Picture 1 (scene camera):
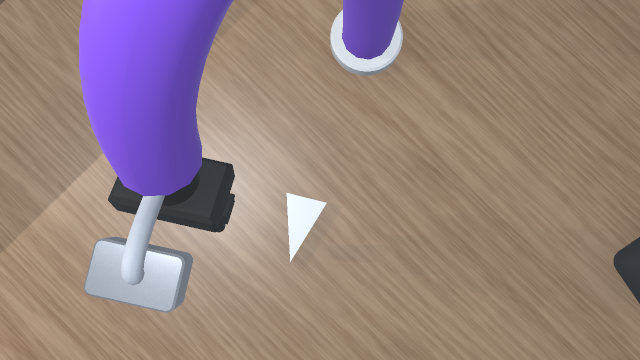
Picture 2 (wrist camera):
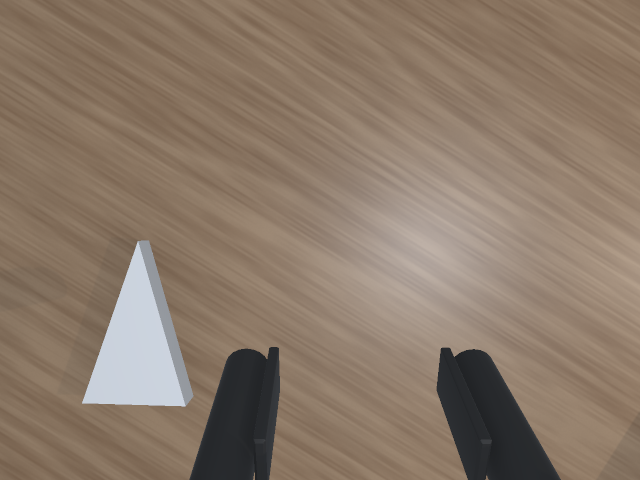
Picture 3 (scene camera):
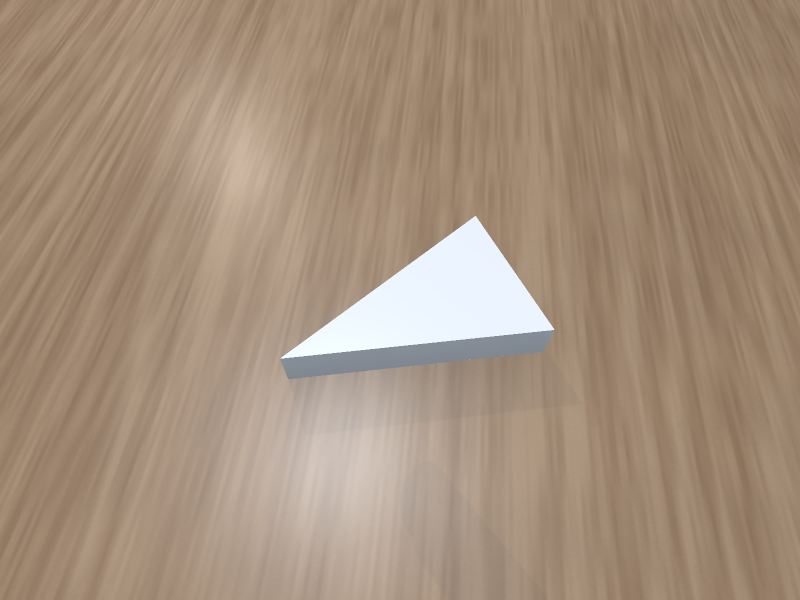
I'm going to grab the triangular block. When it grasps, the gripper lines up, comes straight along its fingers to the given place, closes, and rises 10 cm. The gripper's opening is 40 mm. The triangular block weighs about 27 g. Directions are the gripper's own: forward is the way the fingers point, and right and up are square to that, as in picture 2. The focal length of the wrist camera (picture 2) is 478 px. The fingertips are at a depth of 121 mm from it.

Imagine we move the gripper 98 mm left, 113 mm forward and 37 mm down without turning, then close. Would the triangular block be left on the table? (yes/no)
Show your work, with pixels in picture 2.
Open fingertips: (103, 293) and (183, 293)
Their height above the table: 7 mm
Way in: clear.
The fingers overlap it by 10 mm from their tips.
Width at the pads: 22 mm
Once gripped, the pads press on it about 20° from head-on.
Weight: about 27 g
Center of mass: (140, 346)
The pads can hold that.
Answer: no

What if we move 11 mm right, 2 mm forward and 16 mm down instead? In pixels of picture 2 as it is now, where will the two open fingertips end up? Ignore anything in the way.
(322, 413) and (471, 414)

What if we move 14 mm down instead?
(281, 411) and (433, 412)
